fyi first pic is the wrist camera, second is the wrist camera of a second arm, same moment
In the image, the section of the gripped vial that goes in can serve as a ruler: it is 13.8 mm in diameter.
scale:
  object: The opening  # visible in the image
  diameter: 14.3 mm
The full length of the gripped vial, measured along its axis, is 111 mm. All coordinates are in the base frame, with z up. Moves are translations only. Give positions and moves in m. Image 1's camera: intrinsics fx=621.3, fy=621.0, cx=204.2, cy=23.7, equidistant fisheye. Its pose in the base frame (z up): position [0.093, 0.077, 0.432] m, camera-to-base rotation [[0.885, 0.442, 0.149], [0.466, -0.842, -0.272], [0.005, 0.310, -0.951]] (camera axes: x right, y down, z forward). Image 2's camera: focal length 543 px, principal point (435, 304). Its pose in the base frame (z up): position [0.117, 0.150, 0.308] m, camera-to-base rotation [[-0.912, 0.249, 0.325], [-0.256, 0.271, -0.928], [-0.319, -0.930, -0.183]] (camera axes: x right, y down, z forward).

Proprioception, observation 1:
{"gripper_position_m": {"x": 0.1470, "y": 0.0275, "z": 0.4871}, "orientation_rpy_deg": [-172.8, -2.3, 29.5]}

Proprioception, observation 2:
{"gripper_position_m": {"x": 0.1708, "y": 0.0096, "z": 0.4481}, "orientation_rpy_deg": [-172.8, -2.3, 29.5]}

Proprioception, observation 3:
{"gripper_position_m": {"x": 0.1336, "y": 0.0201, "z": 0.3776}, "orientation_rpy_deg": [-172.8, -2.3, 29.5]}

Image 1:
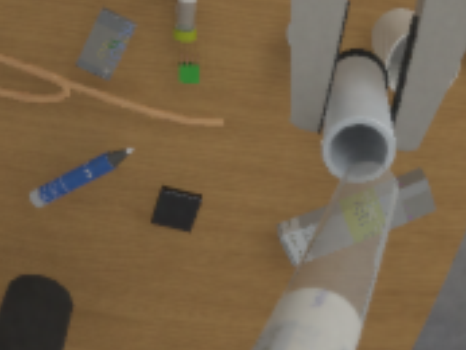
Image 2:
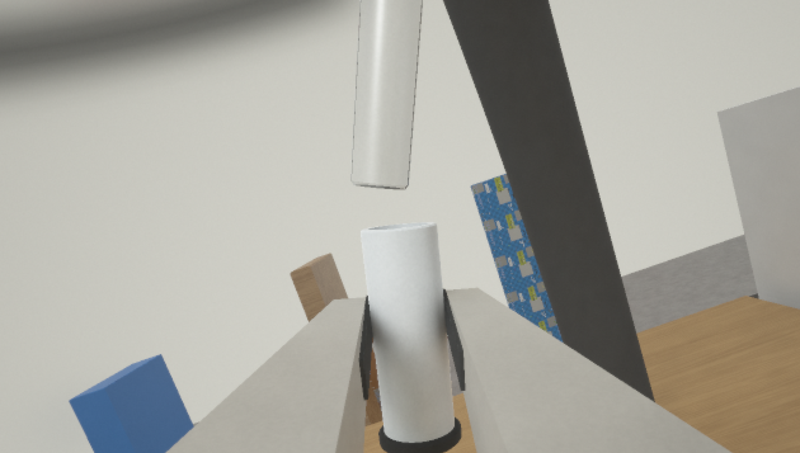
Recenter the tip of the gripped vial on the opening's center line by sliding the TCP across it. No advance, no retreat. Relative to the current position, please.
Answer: {"x": -0.0047, "y": 0.0028, "z": -0.0010}

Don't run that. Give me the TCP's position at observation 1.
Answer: {"x": 0.1470, "y": 0.0275, "z": 0.4871}

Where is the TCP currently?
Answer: {"x": 0.1336, "y": 0.0201, "z": 0.3776}
